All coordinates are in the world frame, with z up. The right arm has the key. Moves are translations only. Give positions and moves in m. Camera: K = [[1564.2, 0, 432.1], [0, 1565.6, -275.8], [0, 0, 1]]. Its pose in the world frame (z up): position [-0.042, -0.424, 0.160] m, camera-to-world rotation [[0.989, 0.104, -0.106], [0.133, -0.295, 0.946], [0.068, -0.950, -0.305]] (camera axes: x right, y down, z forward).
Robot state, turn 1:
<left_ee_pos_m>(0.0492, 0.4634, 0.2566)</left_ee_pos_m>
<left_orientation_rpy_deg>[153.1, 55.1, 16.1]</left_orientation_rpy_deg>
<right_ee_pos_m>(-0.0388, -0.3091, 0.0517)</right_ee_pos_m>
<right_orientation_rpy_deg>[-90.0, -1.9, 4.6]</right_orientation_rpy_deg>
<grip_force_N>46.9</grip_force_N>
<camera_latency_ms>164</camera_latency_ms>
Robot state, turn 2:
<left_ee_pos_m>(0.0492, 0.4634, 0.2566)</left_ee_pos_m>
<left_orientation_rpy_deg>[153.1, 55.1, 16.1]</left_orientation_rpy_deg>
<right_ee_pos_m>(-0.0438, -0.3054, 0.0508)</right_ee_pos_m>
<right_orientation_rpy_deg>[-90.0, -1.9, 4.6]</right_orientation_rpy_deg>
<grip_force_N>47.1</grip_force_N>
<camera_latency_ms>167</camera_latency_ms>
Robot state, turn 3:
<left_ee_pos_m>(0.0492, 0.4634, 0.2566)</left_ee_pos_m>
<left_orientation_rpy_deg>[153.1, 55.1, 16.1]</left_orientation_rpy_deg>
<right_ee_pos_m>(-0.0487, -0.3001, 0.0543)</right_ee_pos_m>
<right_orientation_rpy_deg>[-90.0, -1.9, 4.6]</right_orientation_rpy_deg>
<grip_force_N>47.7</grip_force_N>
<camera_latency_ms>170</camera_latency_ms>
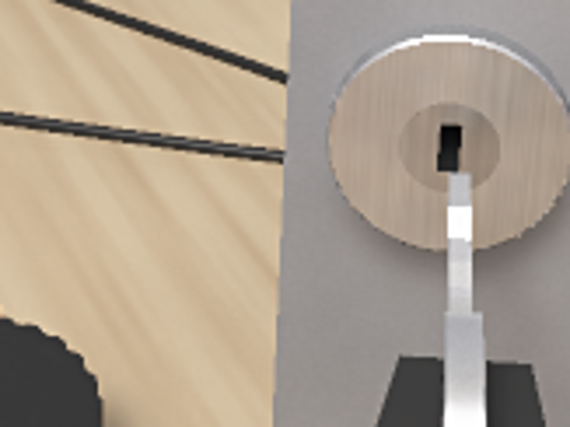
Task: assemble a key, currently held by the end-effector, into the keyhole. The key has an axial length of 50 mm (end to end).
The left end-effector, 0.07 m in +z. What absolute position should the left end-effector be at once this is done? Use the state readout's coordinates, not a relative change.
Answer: (0.0492, 0.4634, 0.3266)
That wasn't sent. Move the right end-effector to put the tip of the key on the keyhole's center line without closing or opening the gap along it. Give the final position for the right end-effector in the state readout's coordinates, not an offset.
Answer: (-0.0501, -0.3002, 0.0540)
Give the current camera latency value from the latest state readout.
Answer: 170 ms
